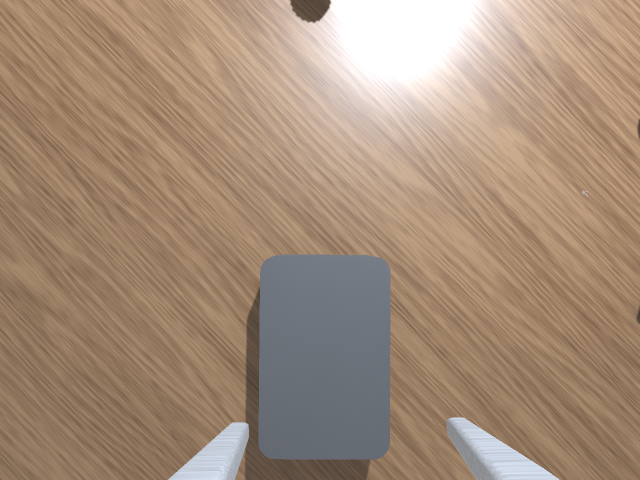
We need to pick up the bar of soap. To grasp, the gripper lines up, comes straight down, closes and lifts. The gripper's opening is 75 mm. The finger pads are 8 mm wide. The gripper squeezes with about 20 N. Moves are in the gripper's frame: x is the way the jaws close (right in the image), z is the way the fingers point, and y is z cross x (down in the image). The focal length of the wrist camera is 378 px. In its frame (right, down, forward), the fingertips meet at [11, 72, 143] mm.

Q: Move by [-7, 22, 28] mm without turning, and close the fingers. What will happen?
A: It slips out as the fingers close.

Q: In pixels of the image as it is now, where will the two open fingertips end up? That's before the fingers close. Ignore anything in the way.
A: [245, 450] and [411, 447]

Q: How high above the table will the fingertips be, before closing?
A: 17 mm

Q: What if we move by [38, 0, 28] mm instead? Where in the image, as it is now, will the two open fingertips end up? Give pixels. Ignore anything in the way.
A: [344, 398] and [509, 394]

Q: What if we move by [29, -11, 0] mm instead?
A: [323, 399] and [521, 395]
